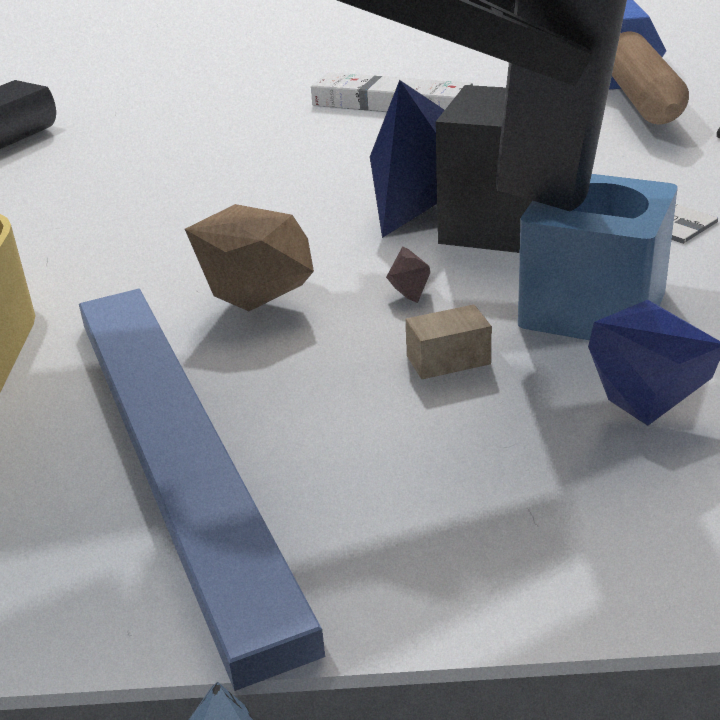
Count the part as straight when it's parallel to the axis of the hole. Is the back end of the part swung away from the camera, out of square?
No

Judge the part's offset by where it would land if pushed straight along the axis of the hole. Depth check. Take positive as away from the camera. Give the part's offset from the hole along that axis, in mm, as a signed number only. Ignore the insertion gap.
+2.1

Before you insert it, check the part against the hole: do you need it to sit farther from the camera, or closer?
Closer

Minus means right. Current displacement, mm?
19.2 mm

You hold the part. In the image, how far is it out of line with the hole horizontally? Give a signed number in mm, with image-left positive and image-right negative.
+19.2 mm

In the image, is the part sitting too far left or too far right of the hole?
Left

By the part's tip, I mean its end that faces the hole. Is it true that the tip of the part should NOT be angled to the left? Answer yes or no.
yes

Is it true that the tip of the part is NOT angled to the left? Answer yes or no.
no

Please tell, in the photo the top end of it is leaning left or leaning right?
right
